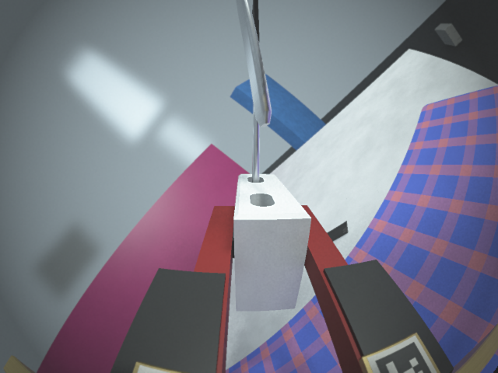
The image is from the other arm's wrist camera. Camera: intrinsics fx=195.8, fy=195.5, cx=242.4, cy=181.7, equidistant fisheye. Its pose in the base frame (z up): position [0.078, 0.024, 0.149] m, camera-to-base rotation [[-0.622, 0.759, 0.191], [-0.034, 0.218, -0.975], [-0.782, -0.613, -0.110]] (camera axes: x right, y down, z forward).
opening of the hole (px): (261, 199)
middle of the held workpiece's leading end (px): (264, 125)
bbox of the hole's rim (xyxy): [249, 193, 275, 206]
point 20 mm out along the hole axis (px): (262, 149)
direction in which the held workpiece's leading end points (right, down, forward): [0.13, 0.99, 0.10]
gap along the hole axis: 29.4 mm
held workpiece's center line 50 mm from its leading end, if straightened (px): (262, 13)
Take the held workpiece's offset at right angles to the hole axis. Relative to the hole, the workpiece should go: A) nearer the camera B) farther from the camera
B
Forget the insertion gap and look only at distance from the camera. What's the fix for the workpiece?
Move it away from the camera.
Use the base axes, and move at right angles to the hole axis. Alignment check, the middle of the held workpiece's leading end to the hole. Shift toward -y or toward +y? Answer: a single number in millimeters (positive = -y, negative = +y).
2.2
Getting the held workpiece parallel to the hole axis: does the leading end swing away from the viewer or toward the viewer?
away
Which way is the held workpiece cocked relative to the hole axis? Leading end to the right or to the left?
right
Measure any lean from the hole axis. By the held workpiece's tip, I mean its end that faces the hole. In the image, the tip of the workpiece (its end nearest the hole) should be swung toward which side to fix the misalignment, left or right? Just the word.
left
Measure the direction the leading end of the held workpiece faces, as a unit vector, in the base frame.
[0.68, 0.12, -0.72]
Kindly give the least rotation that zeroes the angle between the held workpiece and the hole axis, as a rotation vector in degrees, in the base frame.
[-4, -8, -5]
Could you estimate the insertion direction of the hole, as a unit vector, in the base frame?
[0.78, 0.00, -0.62]
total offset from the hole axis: 2.3 mm
